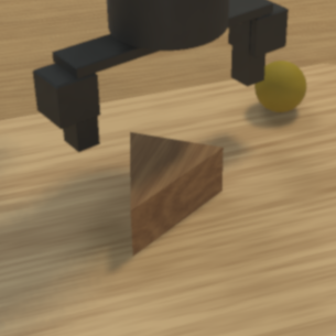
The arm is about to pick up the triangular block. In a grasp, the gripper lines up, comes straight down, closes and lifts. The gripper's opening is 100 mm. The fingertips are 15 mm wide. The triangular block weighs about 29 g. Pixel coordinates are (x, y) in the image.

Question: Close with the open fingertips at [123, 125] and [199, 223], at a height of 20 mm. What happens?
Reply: It's held firmly, and lifts cleanly.
